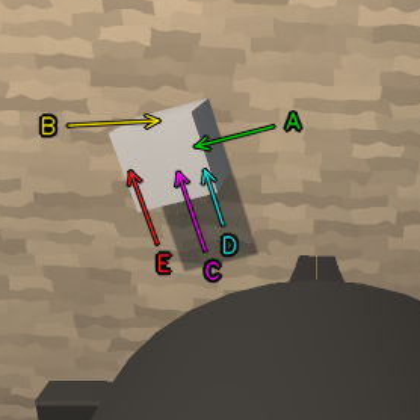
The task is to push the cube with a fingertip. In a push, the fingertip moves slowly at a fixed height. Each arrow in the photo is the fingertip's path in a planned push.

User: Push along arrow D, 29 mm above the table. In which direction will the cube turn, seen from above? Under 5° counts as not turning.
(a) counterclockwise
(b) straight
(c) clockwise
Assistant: a
